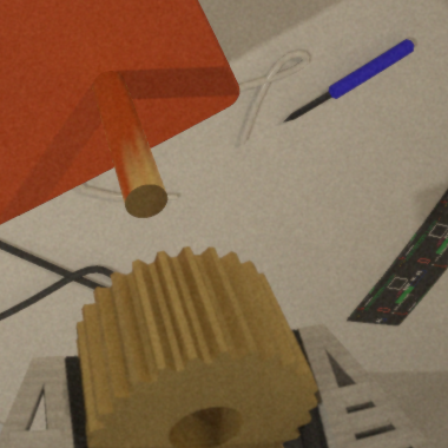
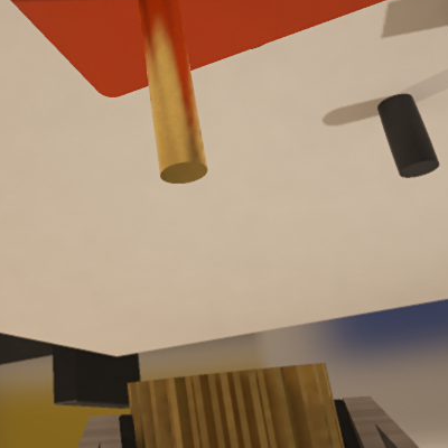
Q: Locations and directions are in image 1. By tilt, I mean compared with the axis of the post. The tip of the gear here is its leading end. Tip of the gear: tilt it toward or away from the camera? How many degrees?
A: Toward, 6°

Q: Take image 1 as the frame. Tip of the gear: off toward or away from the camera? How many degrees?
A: Away, 6°

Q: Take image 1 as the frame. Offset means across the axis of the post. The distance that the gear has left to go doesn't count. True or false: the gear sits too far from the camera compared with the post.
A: False

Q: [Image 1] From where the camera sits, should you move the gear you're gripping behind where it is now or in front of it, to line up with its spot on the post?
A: Behind

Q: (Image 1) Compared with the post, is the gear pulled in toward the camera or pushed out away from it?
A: Pulled in

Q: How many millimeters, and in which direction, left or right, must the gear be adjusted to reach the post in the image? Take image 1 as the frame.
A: 1.4 mm, right

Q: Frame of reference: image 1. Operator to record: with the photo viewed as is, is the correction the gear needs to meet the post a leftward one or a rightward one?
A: Rightward
